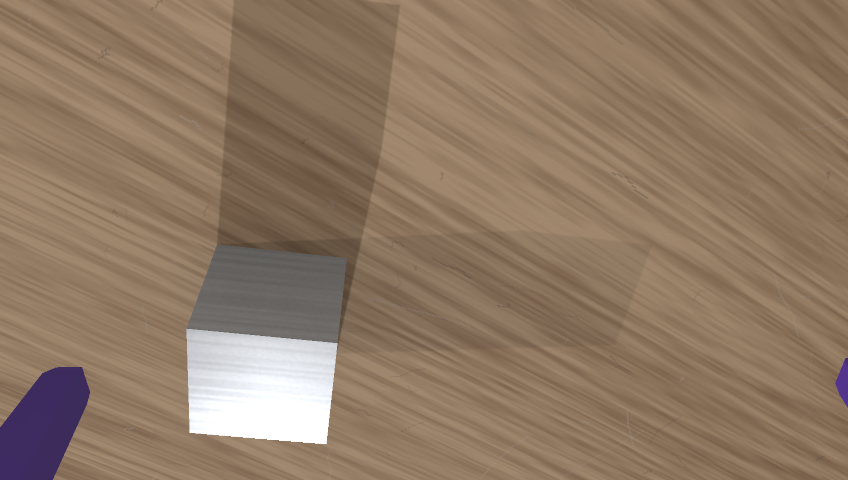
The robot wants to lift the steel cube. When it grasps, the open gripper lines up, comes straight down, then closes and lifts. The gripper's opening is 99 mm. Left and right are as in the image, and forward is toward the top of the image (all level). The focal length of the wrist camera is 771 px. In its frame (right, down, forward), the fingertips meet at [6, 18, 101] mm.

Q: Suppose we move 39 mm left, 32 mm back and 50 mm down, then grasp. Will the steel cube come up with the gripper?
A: Yes
